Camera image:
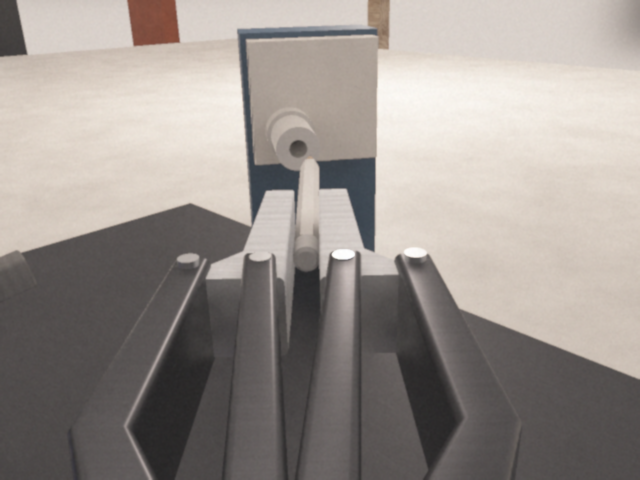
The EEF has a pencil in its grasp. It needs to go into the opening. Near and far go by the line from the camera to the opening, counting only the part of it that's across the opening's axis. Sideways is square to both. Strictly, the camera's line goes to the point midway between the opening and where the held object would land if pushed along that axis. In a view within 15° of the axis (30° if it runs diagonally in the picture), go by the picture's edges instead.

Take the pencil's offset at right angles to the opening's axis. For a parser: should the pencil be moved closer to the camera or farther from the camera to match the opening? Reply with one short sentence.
It should be moved closer to the camera.
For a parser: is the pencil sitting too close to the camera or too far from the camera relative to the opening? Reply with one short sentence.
It is too far from the camera.
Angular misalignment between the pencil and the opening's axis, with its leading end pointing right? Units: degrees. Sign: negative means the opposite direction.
8
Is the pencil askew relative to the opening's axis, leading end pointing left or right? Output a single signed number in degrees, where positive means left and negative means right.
-8
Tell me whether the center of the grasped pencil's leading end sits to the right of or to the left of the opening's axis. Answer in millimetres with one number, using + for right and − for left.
3.0
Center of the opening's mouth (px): (298, 149)
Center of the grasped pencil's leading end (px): (310, 156)
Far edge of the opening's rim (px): (302, 156)
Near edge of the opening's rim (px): (294, 141)
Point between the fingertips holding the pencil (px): (307, 220)
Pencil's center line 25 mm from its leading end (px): (309, 172)
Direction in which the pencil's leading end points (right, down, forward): [-0.01, -0.39, 0.92]
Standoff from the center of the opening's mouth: 9.2 mm
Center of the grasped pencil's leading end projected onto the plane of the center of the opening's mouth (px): (307, 150)
